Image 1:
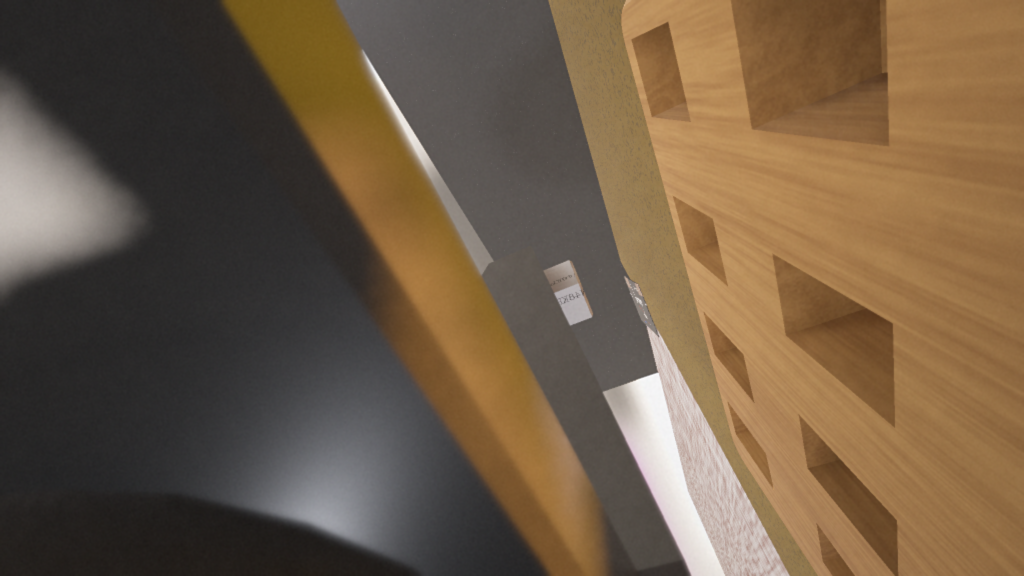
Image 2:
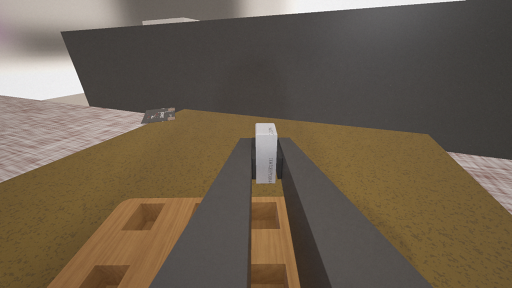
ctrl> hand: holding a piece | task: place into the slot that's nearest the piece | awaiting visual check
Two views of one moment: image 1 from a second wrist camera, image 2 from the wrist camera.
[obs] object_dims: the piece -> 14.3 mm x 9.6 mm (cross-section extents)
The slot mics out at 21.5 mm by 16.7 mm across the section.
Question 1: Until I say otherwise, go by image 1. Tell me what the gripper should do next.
It's lined up and straight, so guide it straight in.
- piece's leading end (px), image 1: (582, 286)
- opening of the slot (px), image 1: (698, 237)
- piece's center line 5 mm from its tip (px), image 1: (563, 294)
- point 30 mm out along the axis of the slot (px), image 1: (578, 285)
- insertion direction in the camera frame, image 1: [0.91, -0.37, -0.18]
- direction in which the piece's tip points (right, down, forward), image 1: [0.91, -0.37, -0.18]
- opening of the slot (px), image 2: (264, 214)
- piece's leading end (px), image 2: (265, 175)
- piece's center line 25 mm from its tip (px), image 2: (265, 132)
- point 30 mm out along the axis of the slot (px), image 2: (264, 173)
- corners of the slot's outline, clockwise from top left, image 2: (250, 202), (276, 202), (280, 228), (250, 229)
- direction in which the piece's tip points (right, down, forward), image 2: [0.01, 0.90, 0.44]
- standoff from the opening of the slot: 29.3 mm
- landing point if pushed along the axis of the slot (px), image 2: (264, 216)
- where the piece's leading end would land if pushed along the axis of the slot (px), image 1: (700, 239)
